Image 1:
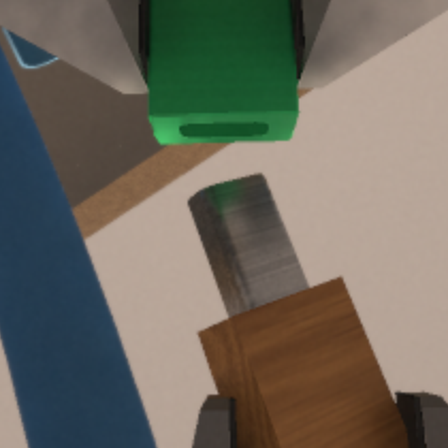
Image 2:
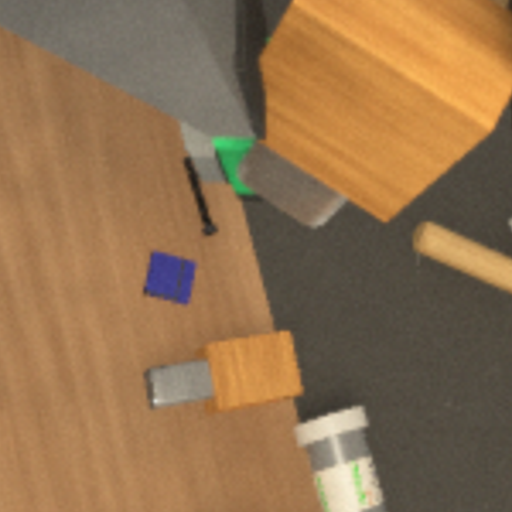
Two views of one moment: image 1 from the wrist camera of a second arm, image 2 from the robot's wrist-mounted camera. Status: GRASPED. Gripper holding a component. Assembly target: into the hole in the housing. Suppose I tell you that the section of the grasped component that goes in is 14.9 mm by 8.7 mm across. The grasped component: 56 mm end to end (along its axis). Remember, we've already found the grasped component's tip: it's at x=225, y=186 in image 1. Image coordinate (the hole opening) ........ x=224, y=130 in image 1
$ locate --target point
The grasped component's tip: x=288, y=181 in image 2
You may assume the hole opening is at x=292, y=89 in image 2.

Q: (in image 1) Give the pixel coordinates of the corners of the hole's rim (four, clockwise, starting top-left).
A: x=178, y=124, x=269, y=121, x=267, y=135, x=181, y=137

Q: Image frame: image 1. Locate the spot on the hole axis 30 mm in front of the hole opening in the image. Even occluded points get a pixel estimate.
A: x=229, y=316

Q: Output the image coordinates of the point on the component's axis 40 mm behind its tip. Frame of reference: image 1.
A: x=309, y=408

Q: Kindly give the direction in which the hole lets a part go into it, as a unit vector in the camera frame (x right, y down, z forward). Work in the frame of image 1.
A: [-0.01, -0.93, 0.37]

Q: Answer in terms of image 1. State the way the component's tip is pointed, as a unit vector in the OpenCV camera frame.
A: [-0.34, -0.87, 0.36]

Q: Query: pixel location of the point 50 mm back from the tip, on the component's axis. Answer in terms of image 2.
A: x=401, y=42

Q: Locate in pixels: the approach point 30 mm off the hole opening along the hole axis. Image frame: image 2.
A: x=274, y=3

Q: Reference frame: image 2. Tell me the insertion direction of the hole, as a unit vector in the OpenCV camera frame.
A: [0.02, 0.39, 0.92]

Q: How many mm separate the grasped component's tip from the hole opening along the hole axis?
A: 6.4 mm

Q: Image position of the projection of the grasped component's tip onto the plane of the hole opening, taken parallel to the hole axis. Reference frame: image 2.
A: x=292, y=195

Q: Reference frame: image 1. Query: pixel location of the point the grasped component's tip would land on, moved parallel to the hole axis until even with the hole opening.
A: x=224, y=153

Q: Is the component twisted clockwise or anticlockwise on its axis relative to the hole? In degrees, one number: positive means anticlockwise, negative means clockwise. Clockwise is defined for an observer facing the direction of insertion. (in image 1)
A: -30

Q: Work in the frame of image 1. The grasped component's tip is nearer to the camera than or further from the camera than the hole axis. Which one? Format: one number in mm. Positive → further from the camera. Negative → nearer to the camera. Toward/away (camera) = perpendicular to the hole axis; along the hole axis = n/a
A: 16.9

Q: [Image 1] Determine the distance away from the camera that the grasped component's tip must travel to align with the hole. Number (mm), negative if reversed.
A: -16.9

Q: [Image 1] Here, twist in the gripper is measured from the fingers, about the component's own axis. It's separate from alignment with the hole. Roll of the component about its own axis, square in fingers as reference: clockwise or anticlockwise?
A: clockwise

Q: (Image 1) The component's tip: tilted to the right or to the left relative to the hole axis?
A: left

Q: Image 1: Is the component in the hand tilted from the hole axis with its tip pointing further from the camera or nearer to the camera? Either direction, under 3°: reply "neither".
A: neither

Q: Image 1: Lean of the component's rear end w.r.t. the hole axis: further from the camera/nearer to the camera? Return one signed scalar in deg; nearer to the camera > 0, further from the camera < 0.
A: 0
